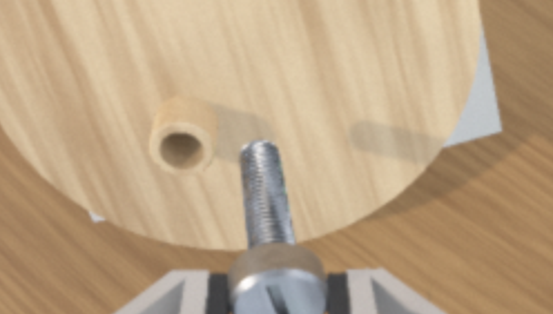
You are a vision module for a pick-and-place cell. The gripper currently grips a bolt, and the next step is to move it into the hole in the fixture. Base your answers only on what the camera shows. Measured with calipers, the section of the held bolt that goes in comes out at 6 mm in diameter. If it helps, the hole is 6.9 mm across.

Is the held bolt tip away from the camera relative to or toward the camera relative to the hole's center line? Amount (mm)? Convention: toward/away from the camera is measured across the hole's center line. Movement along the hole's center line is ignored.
toward, 4.3 mm
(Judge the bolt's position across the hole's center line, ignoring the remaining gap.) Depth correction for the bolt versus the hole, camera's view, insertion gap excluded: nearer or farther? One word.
farther
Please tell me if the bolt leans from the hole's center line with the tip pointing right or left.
left
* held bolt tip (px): (259, 155)
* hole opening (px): (181, 150)
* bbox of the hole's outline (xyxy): [158, 132, 204, 169]
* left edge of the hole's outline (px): (158, 148)
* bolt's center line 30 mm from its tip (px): (279, 304)
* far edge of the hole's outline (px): (180, 168)
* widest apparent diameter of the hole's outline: 46 px
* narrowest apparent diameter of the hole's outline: 36 px
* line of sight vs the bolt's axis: 36°
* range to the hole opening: 12.5 cm
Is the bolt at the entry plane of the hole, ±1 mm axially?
no
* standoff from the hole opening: 4.9 mm
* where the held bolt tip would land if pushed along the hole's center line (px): (260, 136)
